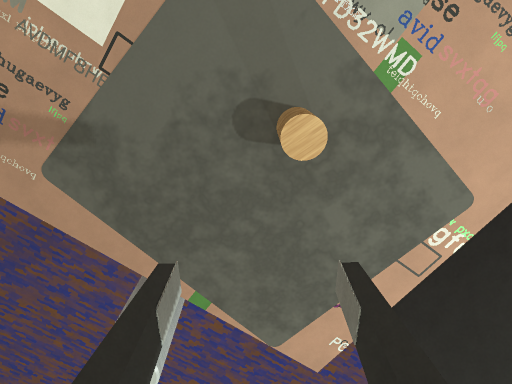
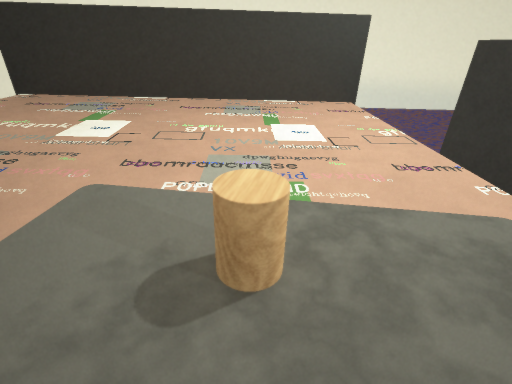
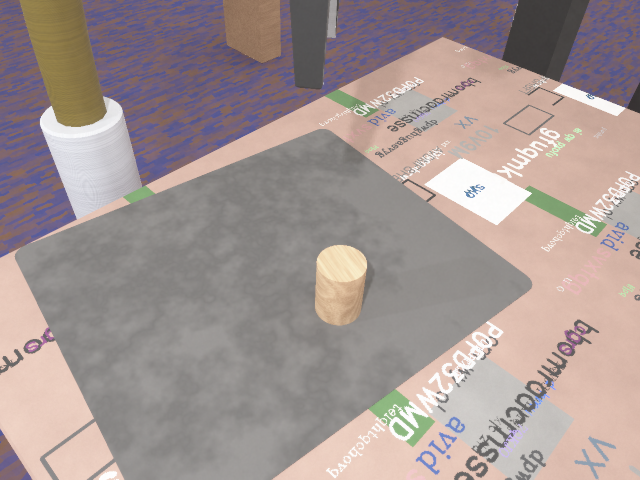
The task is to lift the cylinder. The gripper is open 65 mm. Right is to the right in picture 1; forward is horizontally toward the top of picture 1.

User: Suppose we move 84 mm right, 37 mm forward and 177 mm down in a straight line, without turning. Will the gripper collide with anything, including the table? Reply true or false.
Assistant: true
